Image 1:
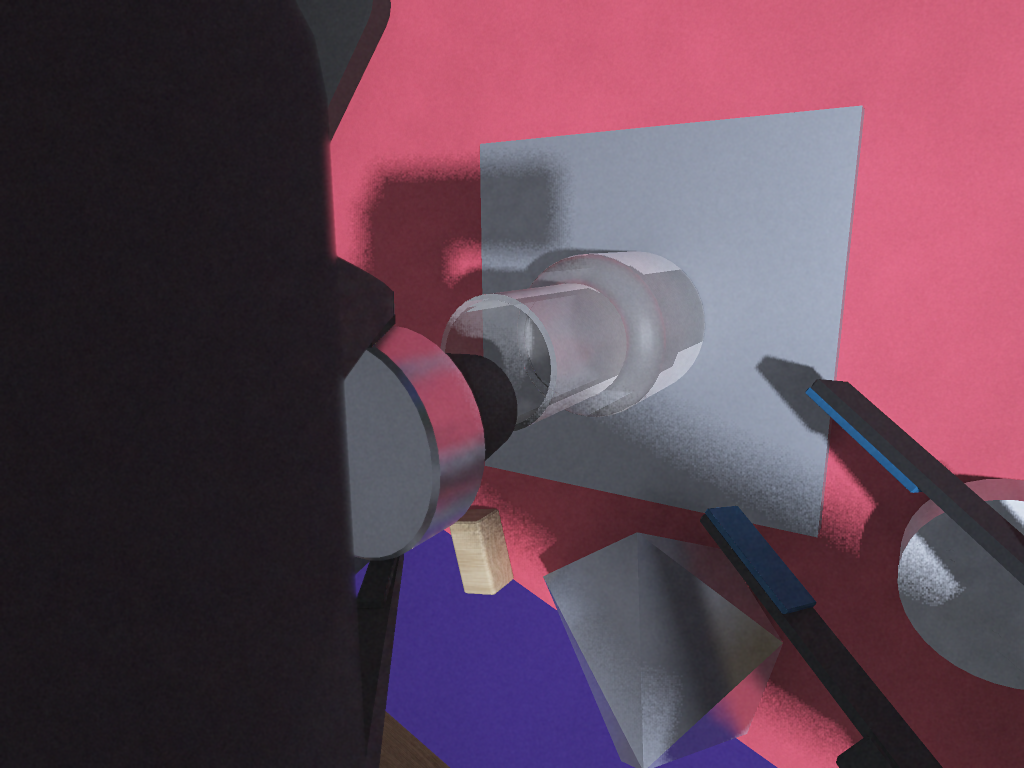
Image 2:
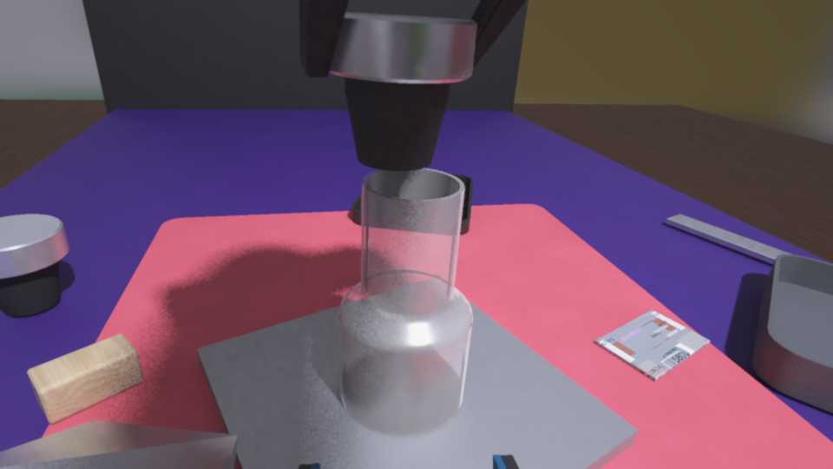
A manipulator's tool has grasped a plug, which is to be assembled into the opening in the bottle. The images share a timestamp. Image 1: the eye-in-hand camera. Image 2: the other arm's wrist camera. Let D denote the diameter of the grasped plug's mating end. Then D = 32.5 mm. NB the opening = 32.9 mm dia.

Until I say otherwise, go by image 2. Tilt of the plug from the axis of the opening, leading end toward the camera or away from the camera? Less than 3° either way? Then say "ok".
ok
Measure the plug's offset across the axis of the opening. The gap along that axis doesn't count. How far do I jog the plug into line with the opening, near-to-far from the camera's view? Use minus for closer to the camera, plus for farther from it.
+5 mm
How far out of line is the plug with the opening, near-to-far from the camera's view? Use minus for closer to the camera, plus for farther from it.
-5 mm
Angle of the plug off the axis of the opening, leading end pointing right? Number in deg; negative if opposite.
0
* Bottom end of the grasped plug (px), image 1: [475, 403]
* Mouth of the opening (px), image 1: [495, 364]
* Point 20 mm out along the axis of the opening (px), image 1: [447, 378]
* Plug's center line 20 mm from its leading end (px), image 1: [423, 422]
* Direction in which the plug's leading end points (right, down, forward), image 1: [0.54, -0.19, 0.82]
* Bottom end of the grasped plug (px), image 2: [394, 159]
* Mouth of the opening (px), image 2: [413, 182]
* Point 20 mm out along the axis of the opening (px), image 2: [416, 125]
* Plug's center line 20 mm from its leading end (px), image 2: [396, 98]
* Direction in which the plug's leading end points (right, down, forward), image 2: [-0.06, 0.90, 0.43]
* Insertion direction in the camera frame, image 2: [-0.06, 0.90, 0.43]
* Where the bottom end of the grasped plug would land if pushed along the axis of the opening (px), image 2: [393, 186]
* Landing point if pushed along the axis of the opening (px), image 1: [496, 395]
